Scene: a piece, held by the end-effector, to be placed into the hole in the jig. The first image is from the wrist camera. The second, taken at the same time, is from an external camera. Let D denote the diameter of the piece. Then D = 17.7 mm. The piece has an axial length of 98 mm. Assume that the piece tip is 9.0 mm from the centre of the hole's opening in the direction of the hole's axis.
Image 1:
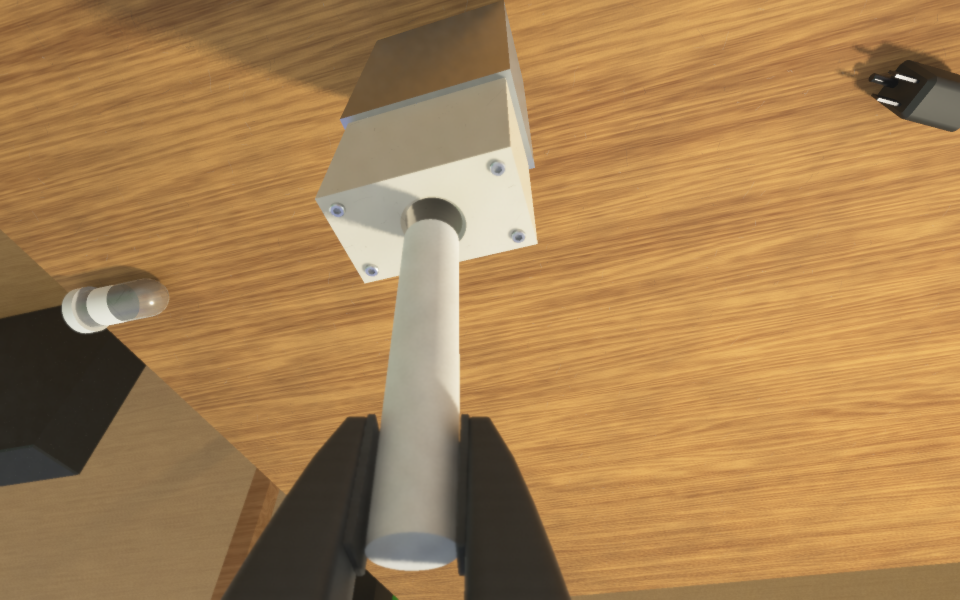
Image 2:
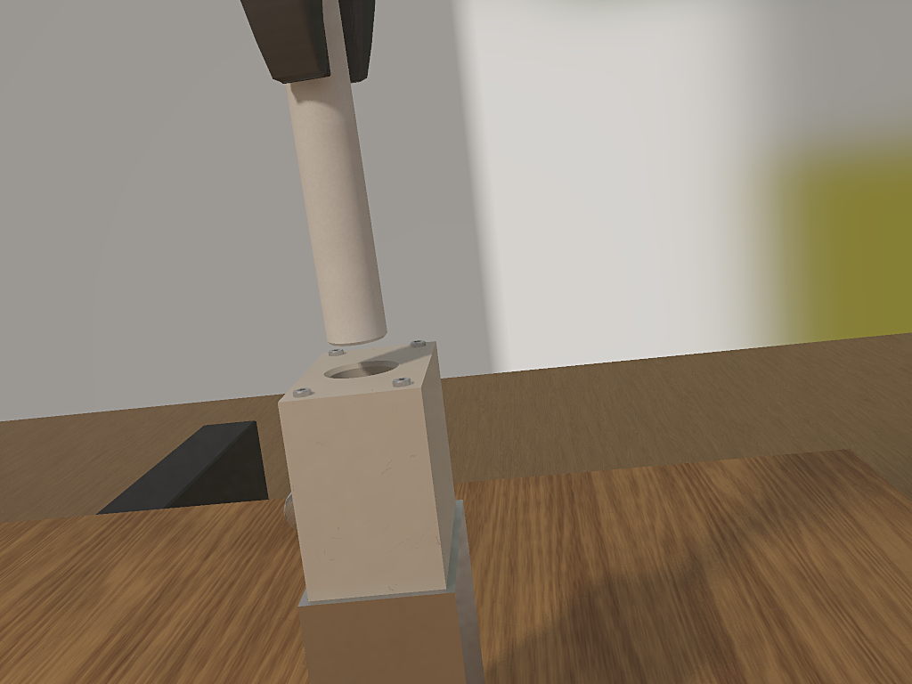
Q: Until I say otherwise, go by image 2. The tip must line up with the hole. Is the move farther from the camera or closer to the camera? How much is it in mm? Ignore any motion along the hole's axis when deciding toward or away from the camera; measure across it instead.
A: farther, 0.1 mm
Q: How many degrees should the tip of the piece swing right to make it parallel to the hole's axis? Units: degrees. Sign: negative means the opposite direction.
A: -1
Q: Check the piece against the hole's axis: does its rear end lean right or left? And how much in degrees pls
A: left, 1°
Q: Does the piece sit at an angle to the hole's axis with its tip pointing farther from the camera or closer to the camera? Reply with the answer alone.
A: farther
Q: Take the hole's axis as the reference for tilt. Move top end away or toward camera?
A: away
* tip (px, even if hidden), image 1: (431, 240)
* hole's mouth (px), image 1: (433, 224)
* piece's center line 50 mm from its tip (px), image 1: (424, 357)
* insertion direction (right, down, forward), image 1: [0.00, -0.68, 0.73]
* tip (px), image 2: (357, 339)
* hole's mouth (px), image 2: (361, 369)
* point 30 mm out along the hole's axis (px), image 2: (347, 268)
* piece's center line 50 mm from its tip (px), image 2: (331, 166)
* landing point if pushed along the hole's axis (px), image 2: (361, 369)
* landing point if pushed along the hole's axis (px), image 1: (433, 224)
